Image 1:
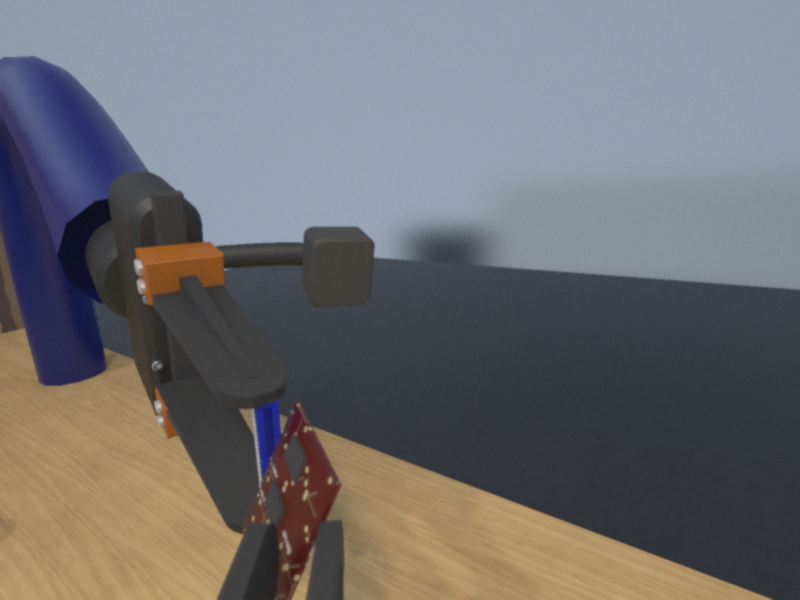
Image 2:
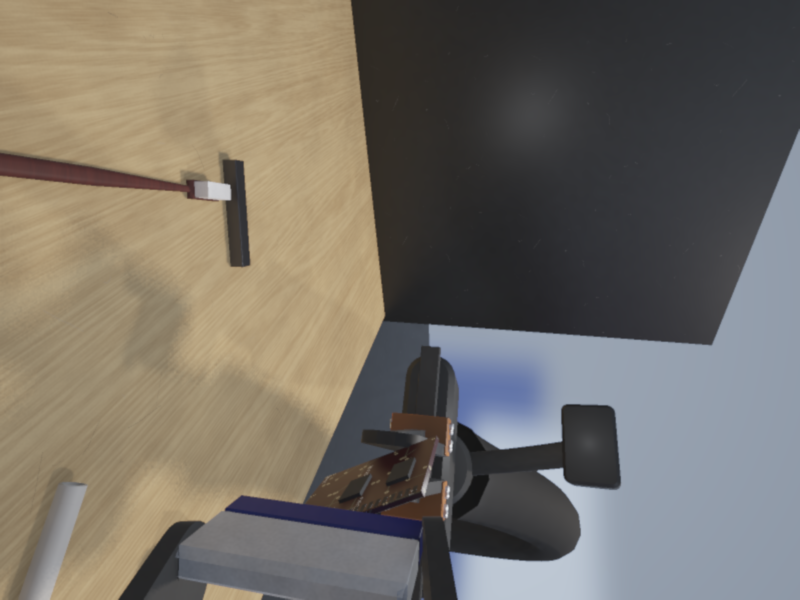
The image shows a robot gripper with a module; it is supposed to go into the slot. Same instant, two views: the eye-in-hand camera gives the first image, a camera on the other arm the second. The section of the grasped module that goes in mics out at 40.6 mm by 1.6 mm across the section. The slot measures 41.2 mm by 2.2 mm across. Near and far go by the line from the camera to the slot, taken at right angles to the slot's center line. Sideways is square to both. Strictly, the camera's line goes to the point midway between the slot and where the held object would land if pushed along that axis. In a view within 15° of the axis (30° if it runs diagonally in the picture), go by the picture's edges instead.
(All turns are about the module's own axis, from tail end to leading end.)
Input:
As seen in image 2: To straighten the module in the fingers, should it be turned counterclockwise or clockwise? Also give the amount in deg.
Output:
Clockwise, 27°

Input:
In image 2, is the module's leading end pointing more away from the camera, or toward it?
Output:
Toward

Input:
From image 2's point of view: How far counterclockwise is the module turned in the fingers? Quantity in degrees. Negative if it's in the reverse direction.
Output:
27

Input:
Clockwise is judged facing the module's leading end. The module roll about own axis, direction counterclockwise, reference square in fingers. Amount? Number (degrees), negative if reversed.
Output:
27

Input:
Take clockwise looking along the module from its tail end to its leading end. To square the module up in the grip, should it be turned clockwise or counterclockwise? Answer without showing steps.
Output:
Counterclockwise
